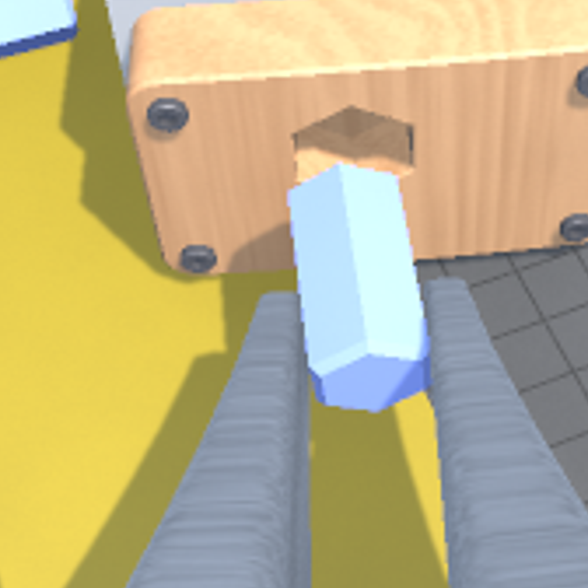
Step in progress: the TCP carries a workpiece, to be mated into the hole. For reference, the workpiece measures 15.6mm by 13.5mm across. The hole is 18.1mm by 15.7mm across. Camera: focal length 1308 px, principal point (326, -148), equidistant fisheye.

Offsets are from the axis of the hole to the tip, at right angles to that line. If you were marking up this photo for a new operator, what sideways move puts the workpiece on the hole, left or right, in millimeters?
Right, 1.7 mm

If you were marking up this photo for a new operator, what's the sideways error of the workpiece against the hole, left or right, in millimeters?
Left, 1.7 mm

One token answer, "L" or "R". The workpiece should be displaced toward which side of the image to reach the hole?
R

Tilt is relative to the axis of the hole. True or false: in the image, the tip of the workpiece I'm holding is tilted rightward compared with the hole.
False

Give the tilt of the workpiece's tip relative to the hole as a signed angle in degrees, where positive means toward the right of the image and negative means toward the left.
-3°

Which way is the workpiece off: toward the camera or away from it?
Toward the camera, 3.1 mm.

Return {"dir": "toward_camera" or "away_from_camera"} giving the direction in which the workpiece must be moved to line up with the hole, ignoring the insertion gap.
{"dir": "away_from_camera"}
